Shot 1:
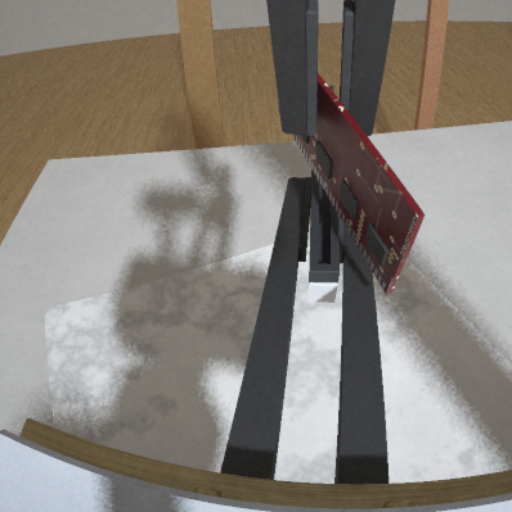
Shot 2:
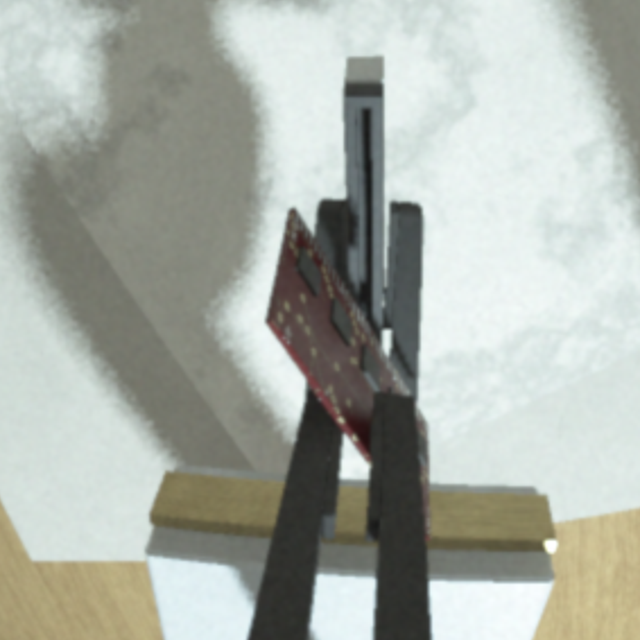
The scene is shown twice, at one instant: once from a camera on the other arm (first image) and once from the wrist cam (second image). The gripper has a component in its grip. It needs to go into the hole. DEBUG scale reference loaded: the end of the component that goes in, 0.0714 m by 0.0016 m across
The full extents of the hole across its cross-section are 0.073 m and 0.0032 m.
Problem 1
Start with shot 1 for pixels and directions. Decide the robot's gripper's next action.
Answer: Roll the component 25 deg clockwise, as seen from its back end. Shift the component 0.0012 m to the left and 0.0154 m further from the camera. Then push it straight in.

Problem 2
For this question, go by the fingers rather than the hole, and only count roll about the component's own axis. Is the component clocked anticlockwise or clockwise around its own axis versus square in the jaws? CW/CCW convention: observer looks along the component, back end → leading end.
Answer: Anticlockwise

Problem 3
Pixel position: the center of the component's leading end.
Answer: [327, 190]

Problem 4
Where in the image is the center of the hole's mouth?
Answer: [324, 161]

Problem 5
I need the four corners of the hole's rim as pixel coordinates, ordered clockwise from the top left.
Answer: [319, 88], [327, 88], [330, 264], [318, 263]

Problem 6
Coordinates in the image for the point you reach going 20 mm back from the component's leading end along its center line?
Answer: [329, 142]

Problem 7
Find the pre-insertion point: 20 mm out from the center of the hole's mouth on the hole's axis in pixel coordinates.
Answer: [326, 115]

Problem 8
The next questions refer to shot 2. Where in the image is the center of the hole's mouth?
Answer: [365, 260]

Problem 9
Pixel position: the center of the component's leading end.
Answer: [367, 328]

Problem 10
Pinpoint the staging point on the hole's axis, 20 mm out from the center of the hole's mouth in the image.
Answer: [362, 319]

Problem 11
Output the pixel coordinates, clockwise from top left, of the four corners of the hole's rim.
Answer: [355, 107], [371, 107], [372, 378], [359, 377]

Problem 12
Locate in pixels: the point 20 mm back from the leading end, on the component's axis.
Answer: [364, 392]

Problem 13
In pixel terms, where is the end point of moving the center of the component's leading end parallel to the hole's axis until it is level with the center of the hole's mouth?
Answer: [368, 314]

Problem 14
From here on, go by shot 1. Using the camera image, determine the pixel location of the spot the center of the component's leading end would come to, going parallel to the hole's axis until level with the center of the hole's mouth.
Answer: [326, 200]
